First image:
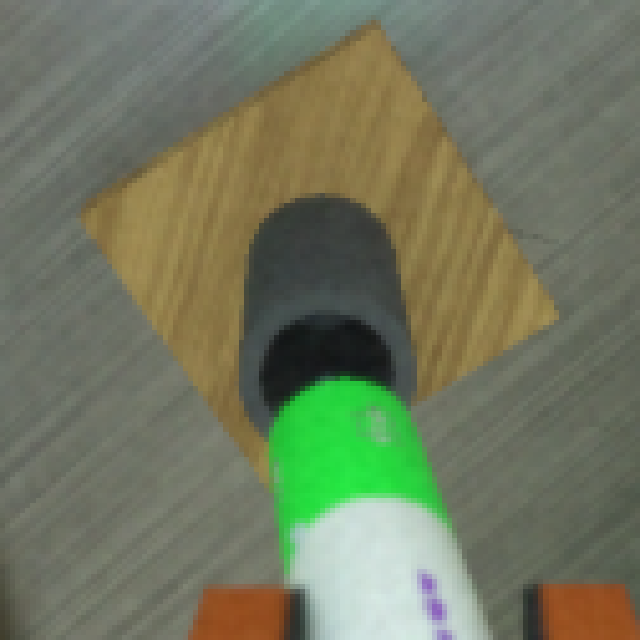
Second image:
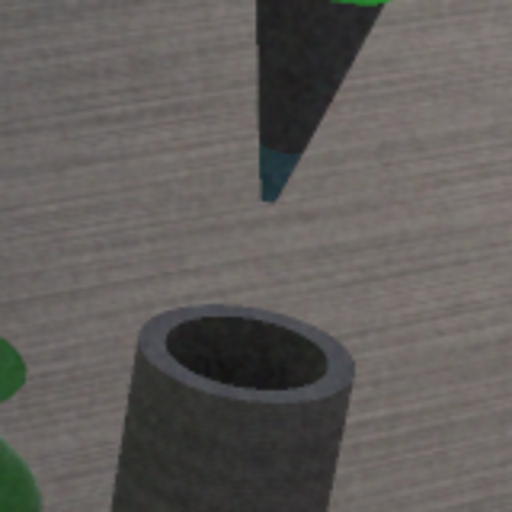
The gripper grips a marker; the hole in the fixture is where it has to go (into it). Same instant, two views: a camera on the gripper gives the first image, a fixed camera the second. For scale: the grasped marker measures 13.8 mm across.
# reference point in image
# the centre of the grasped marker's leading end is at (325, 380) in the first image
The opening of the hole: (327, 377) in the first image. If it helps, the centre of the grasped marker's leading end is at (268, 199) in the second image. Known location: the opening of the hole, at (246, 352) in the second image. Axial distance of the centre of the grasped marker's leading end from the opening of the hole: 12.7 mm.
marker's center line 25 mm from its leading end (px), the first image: (348, 468)
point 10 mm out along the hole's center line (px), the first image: (329, 408)
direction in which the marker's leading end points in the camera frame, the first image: [-0.18, -0.37, 0.91]
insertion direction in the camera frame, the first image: [-0.12, -0.38, 0.92]
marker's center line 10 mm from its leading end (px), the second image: (295, 90)
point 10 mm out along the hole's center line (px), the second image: (265, 247)
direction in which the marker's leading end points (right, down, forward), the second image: [-0.19, 0.81, 0.56]
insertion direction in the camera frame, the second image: [-0.12, 0.82, 0.57]
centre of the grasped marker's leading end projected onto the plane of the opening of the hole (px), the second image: (244, 333)
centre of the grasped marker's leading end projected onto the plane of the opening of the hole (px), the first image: (323, 342)
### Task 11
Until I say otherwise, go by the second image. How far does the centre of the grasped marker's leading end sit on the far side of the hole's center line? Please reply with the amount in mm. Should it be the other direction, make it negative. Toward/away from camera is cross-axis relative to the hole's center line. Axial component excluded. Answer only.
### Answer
3.9
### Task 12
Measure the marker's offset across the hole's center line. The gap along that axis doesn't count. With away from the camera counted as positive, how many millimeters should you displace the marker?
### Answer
-3.9 mm
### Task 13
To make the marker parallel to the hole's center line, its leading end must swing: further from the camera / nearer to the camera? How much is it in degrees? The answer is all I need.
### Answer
further, 1 degree
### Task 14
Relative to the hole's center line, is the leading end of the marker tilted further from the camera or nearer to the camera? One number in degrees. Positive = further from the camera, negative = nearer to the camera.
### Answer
-1
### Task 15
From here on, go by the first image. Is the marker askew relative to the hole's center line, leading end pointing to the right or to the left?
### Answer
left
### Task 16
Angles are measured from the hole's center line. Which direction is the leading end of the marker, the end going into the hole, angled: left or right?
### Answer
left
